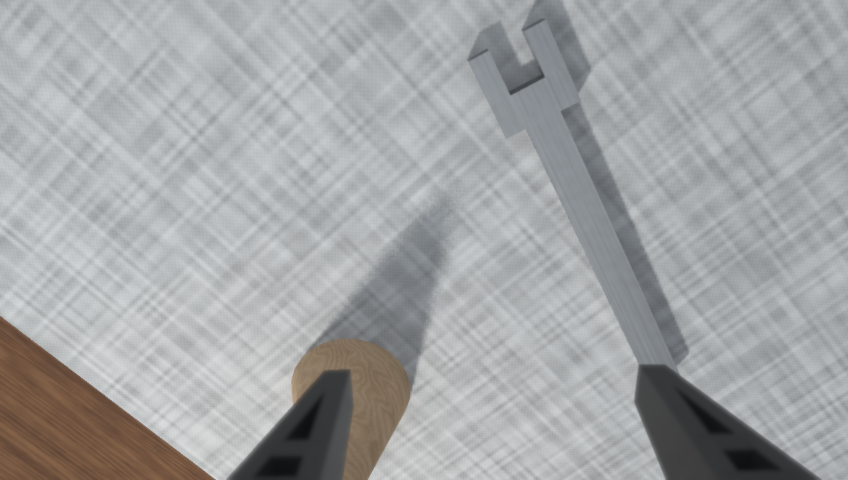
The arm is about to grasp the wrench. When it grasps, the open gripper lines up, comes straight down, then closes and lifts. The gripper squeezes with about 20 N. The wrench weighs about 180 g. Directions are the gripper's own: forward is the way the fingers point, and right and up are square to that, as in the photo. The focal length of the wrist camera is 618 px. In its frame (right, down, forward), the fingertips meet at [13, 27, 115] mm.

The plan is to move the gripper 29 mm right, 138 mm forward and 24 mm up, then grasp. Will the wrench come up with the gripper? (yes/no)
no

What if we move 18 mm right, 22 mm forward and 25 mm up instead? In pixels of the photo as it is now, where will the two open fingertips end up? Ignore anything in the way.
[444, 221] and [705, 215]

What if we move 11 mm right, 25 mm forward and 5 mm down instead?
[413, 340] and [647, 336]

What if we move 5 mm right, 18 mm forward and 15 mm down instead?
[389, 395] and [627, 391]

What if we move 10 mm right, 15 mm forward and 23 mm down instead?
[411, 432] and [650, 429]

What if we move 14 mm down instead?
[357, 447] and [629, 443]
